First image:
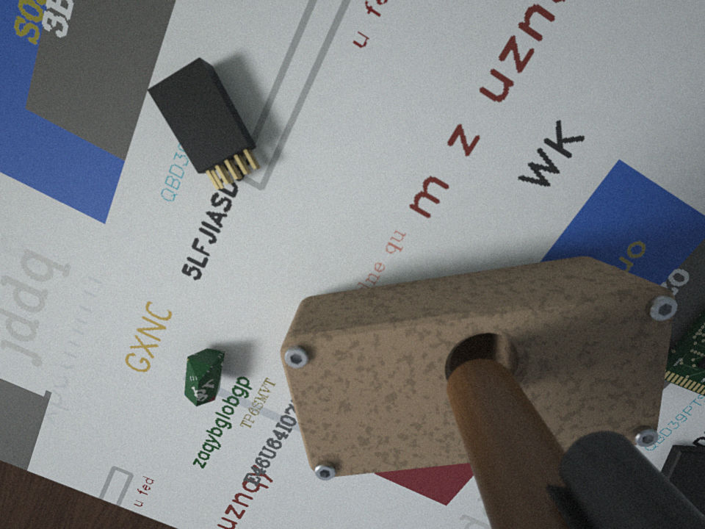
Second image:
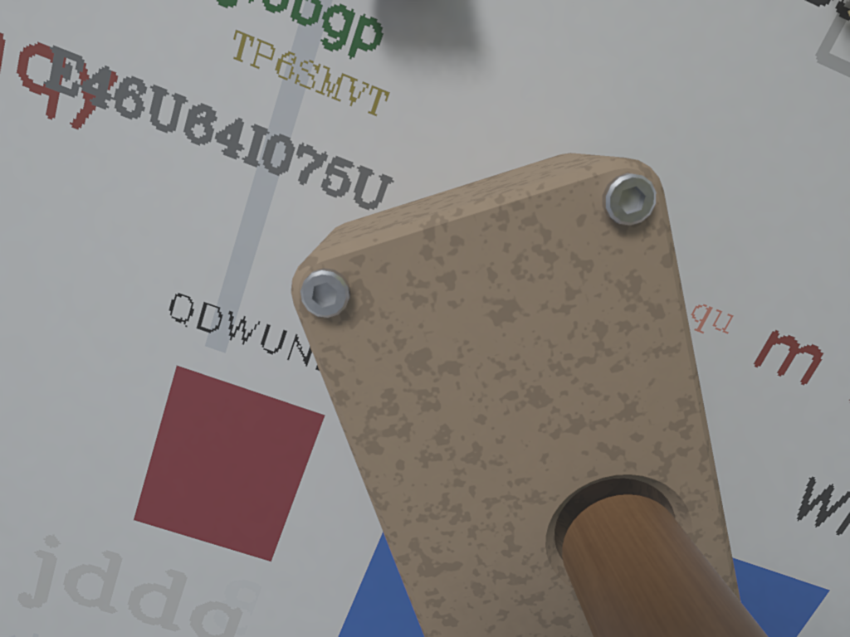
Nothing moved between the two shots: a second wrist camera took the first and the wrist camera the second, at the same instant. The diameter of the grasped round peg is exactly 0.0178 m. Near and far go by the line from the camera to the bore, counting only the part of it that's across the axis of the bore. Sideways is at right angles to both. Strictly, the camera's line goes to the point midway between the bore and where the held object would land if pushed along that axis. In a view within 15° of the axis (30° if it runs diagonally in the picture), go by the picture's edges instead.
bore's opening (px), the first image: (486, 367)
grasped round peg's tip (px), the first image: (480, 388)
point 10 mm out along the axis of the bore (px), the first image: (501, 390)
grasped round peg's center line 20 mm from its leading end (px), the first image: (510, 448)
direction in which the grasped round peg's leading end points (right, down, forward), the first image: [0.07, -0.26, 0.96]
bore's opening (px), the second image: (618, 538)
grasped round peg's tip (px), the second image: (621, 548)
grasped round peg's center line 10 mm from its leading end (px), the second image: (649, 595)
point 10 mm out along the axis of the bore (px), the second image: (641, 583)
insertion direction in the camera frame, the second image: [-0.01, -0.29, 0.96]
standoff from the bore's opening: 7.0 mm
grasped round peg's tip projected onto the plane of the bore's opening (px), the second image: (606, 518)
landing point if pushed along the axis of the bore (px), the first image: (471, 372)

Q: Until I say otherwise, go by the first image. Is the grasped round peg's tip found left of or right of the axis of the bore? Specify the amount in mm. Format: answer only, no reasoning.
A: 4.3 mm left

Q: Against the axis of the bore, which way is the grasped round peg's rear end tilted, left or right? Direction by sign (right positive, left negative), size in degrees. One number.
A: -1.1

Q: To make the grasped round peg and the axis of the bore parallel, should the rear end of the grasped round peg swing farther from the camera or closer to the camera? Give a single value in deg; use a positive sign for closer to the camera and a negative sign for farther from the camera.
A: -3.2

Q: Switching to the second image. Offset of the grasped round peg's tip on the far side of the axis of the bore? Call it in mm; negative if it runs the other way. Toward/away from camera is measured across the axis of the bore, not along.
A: -4.4

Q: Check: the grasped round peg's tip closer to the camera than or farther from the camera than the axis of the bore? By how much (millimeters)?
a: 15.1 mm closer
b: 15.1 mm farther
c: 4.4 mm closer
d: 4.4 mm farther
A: c
